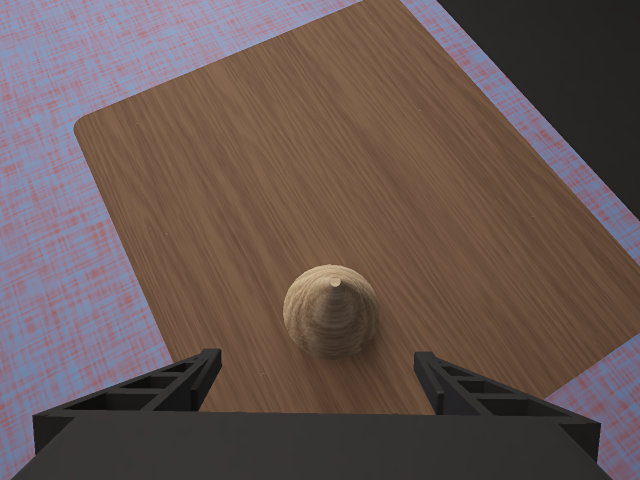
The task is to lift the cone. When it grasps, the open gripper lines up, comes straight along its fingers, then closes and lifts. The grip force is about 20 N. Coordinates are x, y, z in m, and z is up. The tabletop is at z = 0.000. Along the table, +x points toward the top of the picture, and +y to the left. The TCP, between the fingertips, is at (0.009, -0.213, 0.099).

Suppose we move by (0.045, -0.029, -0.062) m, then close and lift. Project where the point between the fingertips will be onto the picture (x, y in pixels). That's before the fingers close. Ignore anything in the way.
(370, 291)

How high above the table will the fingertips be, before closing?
0.037 m

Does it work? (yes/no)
yes
